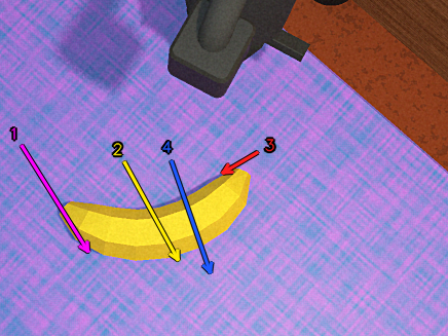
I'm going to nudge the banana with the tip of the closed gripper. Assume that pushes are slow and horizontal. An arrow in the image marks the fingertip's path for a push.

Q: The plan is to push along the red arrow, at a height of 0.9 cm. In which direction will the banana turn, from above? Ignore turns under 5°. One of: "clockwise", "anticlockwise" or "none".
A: none
